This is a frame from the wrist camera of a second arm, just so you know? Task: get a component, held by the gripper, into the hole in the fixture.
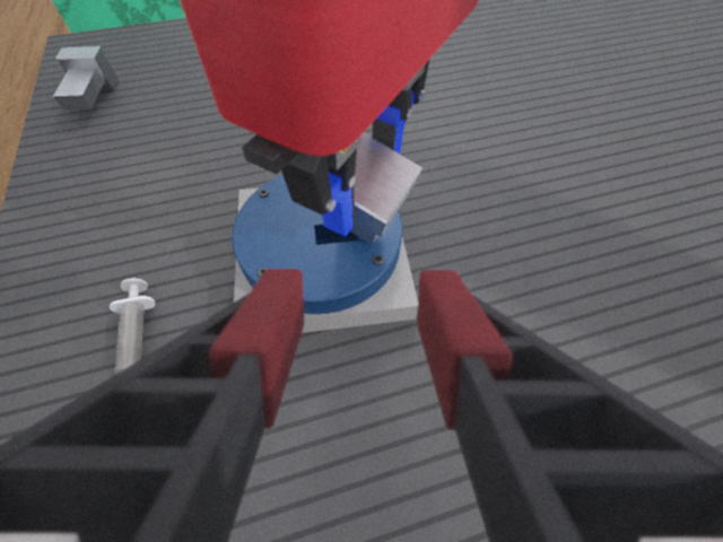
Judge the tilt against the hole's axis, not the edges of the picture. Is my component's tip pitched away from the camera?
Yes.
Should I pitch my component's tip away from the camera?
No.
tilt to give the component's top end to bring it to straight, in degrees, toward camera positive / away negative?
-16°
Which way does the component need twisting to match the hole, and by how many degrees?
Counterclockwise, 38°
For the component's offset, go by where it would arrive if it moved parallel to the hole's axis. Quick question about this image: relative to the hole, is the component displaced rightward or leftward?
It's displaced rightward.
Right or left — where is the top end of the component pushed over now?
It is pushed over to the right.
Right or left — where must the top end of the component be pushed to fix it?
It must be pushed to the left.
